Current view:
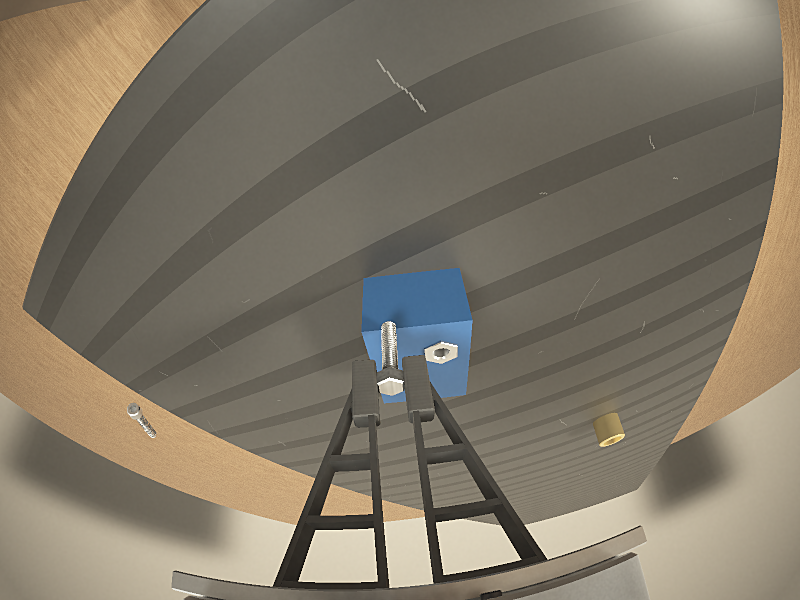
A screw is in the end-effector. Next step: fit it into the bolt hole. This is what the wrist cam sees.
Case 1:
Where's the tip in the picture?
(388, 326)
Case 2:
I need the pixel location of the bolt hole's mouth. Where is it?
(441, 353)
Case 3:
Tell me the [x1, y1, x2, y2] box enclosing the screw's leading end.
[381, 321, 395, 331]
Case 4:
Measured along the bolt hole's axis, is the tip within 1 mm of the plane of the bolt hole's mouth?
Yes
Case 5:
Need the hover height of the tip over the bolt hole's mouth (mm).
0.4
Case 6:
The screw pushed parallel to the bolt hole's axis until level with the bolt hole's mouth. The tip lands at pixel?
(388, 325)
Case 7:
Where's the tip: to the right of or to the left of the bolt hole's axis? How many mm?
21.6 mm left
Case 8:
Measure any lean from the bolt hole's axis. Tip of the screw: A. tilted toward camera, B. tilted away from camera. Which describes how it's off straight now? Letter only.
B
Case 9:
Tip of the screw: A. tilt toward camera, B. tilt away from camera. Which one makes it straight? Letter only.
A
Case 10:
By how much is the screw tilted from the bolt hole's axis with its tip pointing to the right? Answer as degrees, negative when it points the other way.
-1
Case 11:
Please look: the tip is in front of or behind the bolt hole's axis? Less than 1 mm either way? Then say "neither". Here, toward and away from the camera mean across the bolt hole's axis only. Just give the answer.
In front
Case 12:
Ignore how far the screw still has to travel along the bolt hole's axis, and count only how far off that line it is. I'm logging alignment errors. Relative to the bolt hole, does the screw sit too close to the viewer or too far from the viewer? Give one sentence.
It sits too close to the viewer.
